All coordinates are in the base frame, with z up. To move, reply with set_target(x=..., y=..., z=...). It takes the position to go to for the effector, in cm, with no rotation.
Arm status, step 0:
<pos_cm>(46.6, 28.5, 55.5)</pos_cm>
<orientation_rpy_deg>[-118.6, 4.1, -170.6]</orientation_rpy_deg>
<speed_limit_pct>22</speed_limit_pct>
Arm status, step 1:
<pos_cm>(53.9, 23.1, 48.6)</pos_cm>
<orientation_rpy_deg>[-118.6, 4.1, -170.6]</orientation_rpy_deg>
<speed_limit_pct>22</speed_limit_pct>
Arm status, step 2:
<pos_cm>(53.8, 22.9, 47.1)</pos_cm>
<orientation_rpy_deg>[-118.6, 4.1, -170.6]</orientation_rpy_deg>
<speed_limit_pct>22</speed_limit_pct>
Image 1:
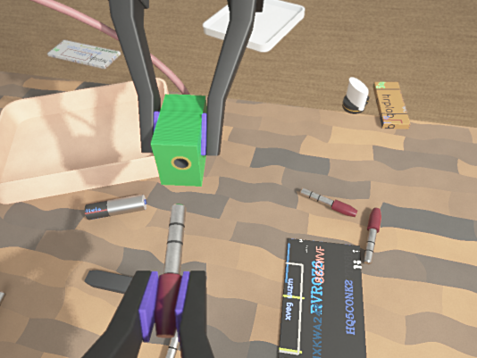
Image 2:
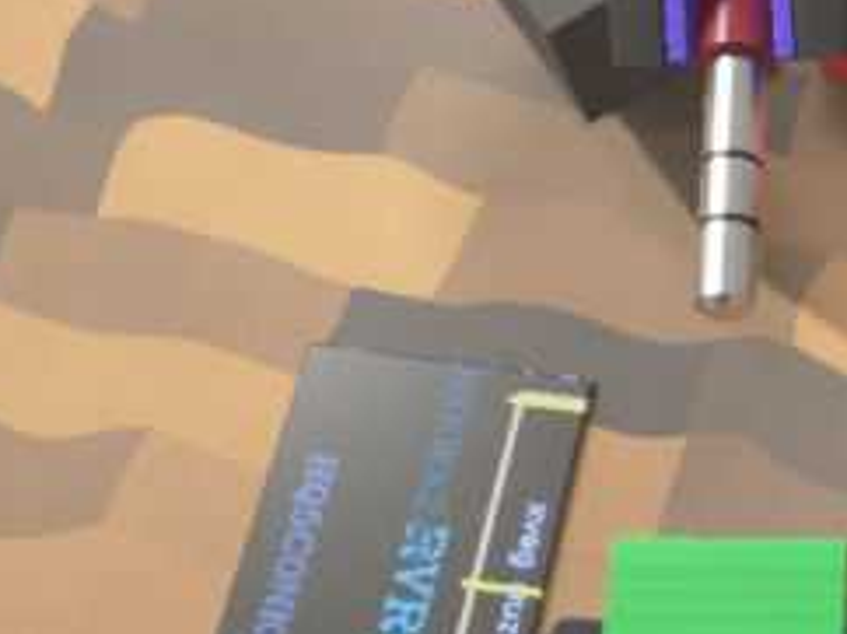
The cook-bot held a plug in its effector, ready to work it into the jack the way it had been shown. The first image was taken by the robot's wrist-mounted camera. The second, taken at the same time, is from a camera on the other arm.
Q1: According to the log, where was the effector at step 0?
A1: (46.6, 28.5, 55.5)

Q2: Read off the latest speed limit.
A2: 22%
